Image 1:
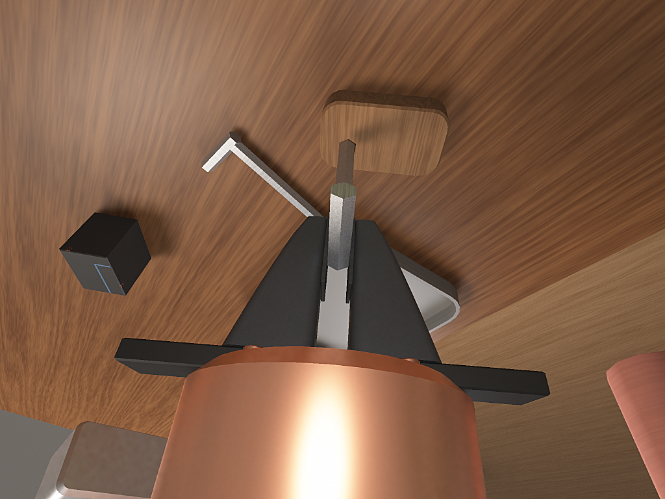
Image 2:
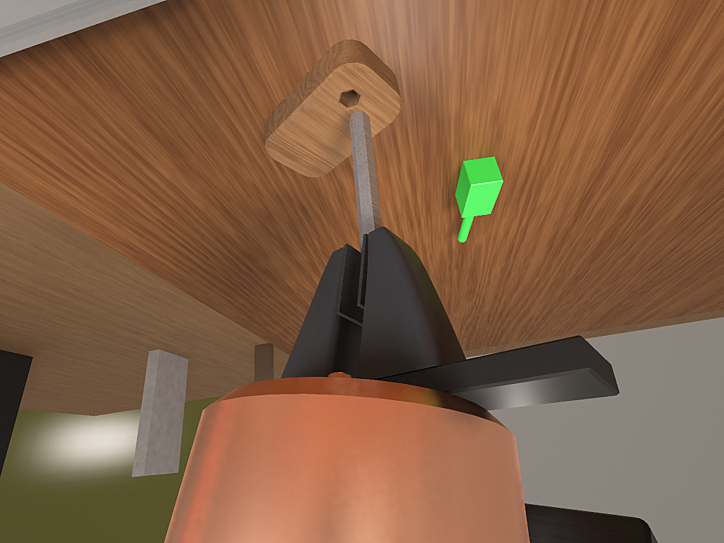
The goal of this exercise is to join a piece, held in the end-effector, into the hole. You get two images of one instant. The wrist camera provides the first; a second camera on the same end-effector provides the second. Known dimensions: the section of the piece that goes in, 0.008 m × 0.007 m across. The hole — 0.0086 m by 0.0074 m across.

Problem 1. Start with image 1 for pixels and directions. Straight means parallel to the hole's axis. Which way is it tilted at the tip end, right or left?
left
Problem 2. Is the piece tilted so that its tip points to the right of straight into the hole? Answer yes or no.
no
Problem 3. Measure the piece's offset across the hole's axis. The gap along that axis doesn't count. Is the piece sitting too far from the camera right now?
No
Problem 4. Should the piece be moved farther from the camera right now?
Yes
